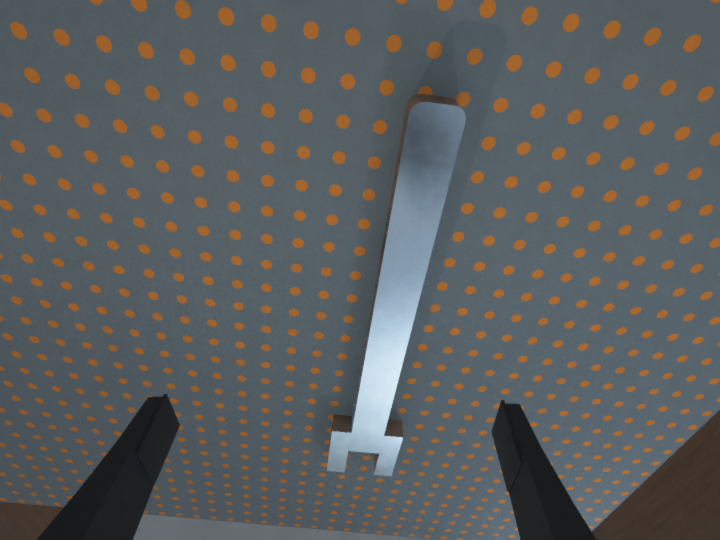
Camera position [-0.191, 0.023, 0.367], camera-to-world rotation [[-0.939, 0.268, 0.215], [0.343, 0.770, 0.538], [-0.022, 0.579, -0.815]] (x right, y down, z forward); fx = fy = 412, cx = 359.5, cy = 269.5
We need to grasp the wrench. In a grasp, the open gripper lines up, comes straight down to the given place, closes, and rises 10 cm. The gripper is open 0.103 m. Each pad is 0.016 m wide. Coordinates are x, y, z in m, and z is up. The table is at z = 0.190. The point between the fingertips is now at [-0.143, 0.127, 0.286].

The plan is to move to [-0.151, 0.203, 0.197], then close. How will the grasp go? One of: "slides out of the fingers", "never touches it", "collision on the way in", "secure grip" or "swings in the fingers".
secure grip
